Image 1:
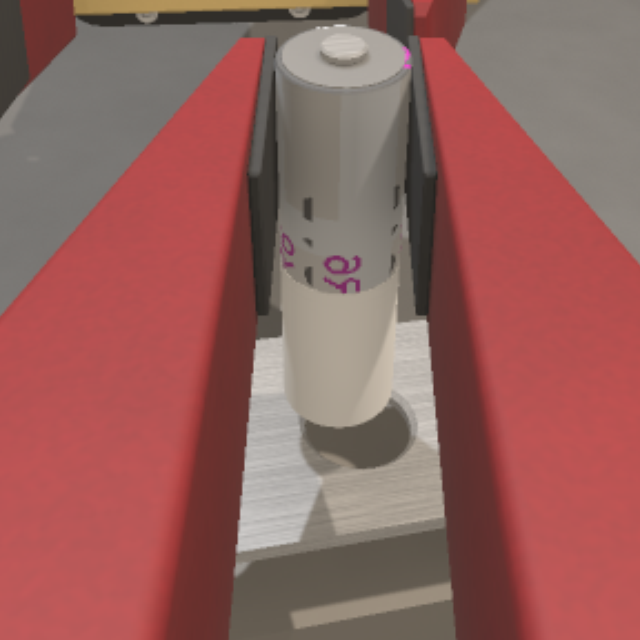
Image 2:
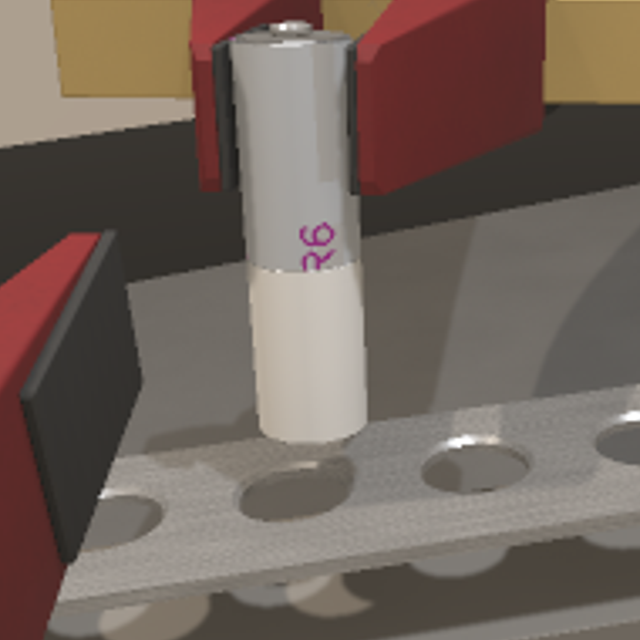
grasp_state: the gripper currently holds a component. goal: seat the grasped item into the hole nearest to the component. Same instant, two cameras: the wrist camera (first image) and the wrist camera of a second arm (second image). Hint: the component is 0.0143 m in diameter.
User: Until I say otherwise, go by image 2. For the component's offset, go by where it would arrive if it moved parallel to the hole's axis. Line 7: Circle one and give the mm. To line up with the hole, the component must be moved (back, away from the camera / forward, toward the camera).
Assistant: Forward, toward the camera, 1.2 mm

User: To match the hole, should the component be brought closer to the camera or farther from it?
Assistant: Closer

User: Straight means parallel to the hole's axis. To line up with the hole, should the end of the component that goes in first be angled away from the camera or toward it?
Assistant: away

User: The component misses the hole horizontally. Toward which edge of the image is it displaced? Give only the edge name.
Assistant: right

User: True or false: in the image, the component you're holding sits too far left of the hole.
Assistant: False

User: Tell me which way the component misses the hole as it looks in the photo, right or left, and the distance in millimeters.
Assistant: Right, 3.9 millimeters

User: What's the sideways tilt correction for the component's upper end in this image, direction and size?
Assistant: Left, 4°

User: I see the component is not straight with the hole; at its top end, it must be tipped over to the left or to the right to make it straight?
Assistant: It must be tipped to the left.

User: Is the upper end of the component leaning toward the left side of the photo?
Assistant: No
